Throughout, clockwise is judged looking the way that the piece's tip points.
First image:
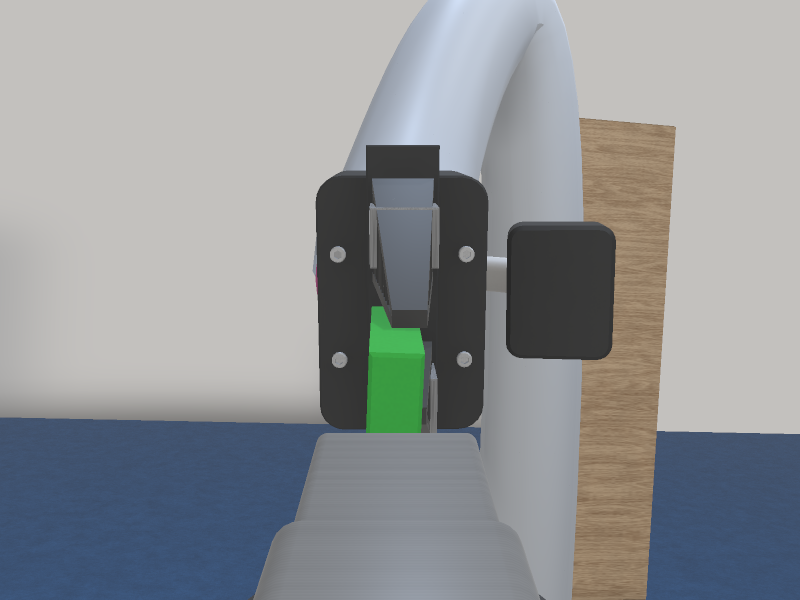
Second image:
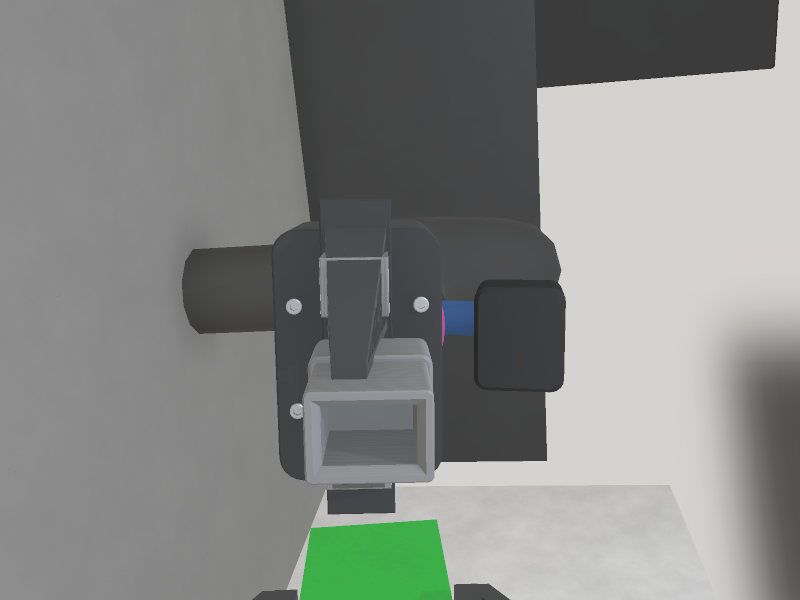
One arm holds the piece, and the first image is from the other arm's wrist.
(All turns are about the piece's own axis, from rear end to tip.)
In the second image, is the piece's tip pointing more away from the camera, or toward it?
Away

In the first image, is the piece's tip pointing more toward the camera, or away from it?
Toward

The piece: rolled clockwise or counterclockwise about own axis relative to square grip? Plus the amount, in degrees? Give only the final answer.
Counterclockwise, 2.3 deg
